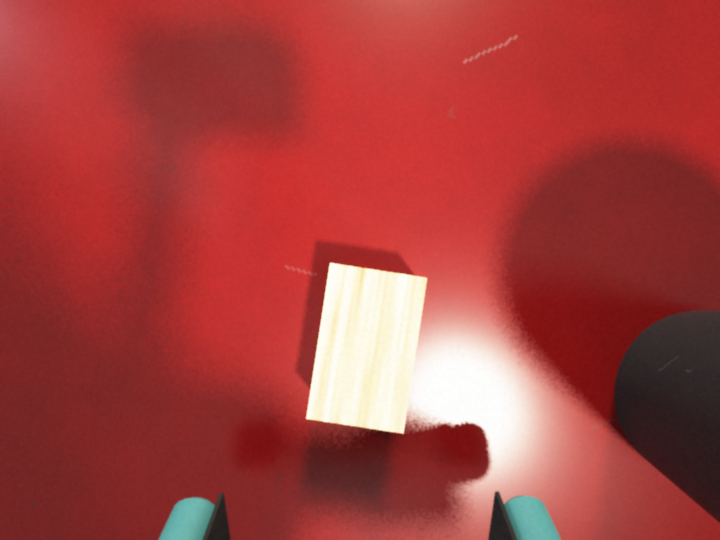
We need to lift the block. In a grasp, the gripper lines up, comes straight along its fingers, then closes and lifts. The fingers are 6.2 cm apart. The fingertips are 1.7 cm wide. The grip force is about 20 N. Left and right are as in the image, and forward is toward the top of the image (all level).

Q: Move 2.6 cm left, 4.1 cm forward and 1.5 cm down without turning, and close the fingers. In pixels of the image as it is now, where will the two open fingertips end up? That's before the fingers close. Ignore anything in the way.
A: (148, 336) and (376, 335)

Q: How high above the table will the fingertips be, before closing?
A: 0.6 cm

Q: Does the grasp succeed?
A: No.
